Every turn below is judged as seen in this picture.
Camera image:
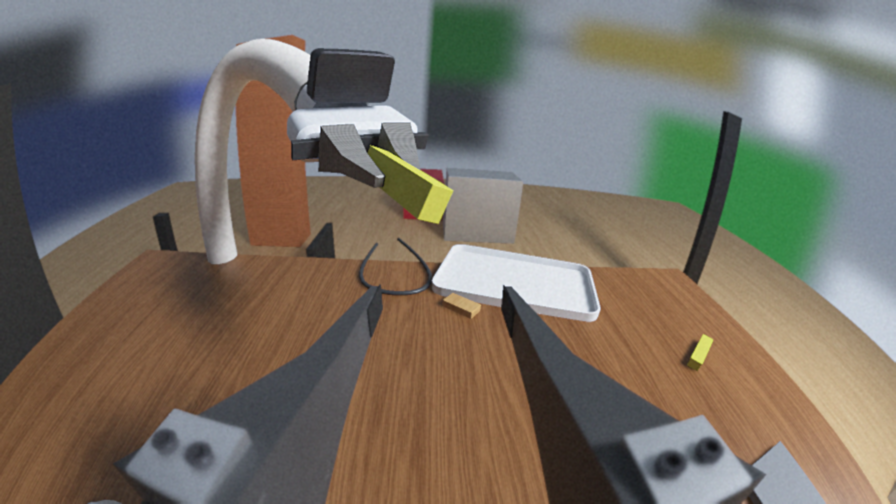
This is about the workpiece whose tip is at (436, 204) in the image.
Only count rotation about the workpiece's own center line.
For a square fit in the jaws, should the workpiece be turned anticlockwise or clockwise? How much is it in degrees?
anticlockwise, 21°
